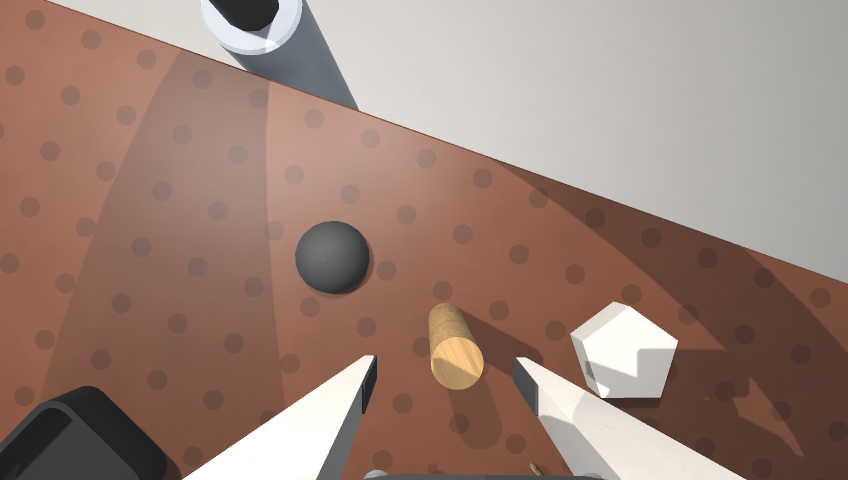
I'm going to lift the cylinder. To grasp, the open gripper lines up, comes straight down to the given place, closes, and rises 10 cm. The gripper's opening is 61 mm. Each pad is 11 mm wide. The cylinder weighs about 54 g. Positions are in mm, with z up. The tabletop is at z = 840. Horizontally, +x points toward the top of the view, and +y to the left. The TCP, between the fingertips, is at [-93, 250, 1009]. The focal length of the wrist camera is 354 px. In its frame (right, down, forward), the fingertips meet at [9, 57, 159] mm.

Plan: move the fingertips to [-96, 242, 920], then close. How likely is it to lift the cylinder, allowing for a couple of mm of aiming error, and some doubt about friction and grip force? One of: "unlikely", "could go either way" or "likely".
could go either way
